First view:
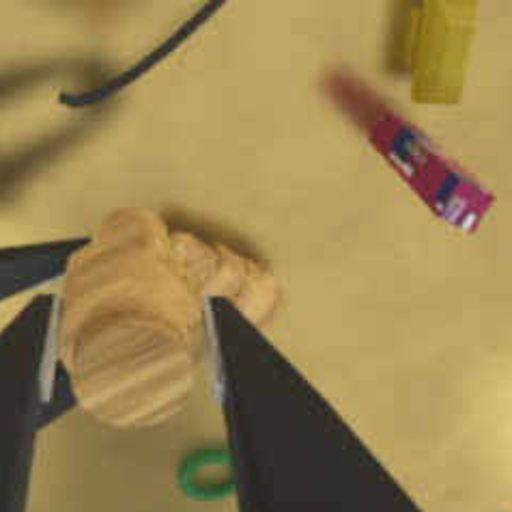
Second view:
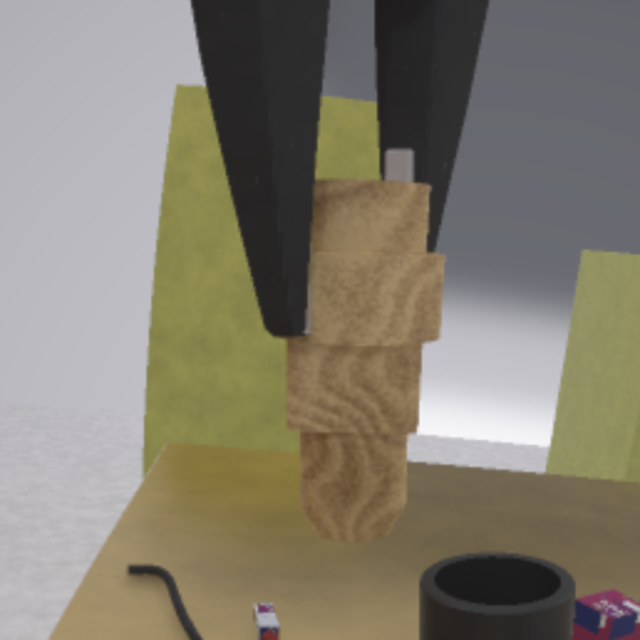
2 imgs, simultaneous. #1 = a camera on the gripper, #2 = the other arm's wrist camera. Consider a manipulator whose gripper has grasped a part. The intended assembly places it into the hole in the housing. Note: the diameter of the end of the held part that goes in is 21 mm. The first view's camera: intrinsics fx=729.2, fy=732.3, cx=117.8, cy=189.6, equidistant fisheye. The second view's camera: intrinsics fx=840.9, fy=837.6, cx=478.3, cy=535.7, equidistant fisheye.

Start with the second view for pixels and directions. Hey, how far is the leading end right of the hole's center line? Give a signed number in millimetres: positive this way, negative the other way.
-27.7
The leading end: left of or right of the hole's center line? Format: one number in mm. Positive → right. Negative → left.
-27.7
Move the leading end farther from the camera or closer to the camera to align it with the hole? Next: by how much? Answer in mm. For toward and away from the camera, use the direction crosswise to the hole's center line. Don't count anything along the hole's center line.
closer, 20.0 mm
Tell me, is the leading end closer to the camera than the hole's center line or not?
no
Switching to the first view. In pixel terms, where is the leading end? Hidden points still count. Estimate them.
(129, 233)
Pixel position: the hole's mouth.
(116, 333)
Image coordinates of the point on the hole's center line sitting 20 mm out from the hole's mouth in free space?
(115, 369)
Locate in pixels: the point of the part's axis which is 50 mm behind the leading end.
(131, 331)
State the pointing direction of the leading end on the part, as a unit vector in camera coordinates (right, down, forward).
[0.01, -0.37, 0.93]
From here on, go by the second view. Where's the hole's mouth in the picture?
(497, 579)
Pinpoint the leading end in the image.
(352, 529)
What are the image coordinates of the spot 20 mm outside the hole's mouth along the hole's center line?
(501, 472)
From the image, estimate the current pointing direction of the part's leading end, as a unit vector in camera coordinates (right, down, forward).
[-0.06, 0.93, 0.35]
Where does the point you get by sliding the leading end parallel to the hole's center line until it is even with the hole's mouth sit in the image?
(352, 541)
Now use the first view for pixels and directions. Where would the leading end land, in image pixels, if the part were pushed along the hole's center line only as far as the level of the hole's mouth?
(129, 230)
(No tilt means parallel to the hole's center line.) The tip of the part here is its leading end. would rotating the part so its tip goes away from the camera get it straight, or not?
yes
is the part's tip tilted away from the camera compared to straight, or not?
no
